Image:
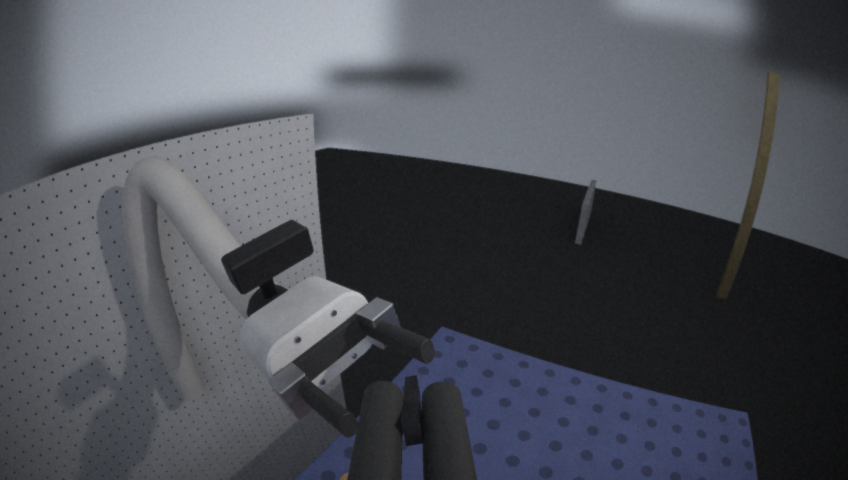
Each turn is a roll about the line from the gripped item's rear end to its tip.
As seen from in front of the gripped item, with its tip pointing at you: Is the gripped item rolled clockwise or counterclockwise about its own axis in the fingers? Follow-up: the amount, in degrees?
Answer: 11° clockwise
